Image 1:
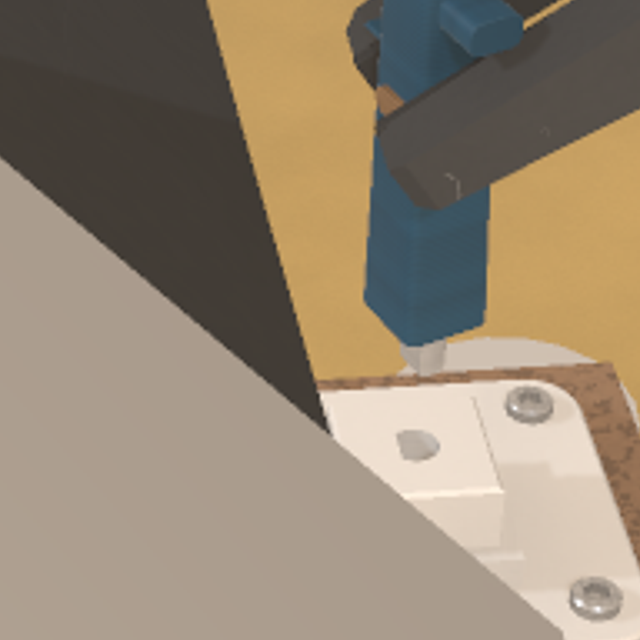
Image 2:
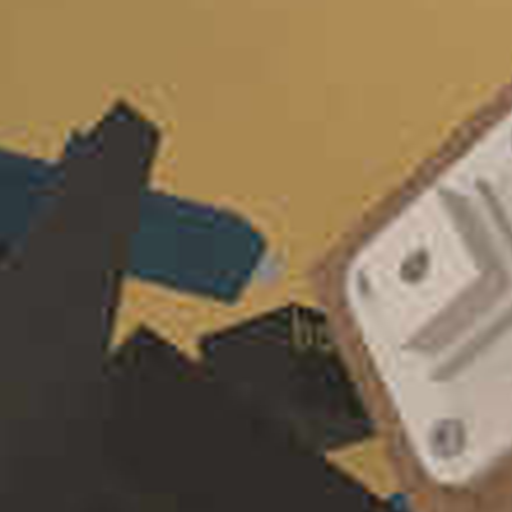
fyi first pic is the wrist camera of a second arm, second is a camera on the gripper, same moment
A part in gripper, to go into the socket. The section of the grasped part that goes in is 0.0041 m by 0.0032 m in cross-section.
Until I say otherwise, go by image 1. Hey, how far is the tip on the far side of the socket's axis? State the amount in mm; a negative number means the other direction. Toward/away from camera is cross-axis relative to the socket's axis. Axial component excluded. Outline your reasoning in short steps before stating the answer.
Image 1: tip at (421, 362), socket at (414, 445)
Image 2: tip at (271, 268), socket at (414, 265)
Let g be the gap along the axis, d the offset away from image 1's camera, and s the offset to the right in image 1
s ≈ 0.1 mm
In image 1 it looks 7.2 mm out along the axis: 0.78 g + 0.63 d = 7.2
In image 2 it looks 15.3 mm out along the axis: 0.66 g - 0.57 d - 0.48 s = 15.3
Solving: g = 16.0 mm, d = -8.4 mm
Final answer: -8.4
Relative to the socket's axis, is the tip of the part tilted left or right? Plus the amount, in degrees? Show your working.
Tip at (421, 362)
30 mm back along its center line: (436, 70)
If it were straight, that would be at (442, 64)
The difference has a component of 5.7 px left
At about 12.54 px/mm, that's 5.7 / 12.54 = 0.5 mm
Its back end leans asin(0.5 / 30) = 1° that way, so its tip points right
Final answer: 1° right
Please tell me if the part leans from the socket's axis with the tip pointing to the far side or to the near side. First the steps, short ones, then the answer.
If it were straight, the part would be seen about 53° from end-on
It's seen about 51° from end-on
Its back end leans 53 - 51 = 2° to the near side, so its tip points to the far side
Final answer: far side
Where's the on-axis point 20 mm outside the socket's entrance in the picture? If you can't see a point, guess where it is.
(426, 270)
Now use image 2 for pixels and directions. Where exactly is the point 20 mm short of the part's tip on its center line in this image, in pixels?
(131, 230)
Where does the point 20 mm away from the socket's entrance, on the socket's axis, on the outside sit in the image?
(299, 227)
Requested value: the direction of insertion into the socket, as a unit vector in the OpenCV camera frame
[0.59, 0.23, 0.77]
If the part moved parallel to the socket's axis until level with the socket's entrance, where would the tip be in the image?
(363, 295)
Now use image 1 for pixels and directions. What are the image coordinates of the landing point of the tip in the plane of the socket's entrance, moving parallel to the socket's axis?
(411, 502)
